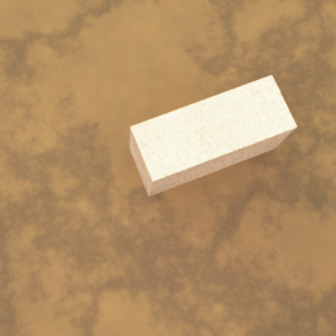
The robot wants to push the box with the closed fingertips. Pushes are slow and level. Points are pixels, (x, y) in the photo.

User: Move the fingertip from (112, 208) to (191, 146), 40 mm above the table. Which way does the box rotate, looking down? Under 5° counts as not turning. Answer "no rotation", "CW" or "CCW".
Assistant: no rotation
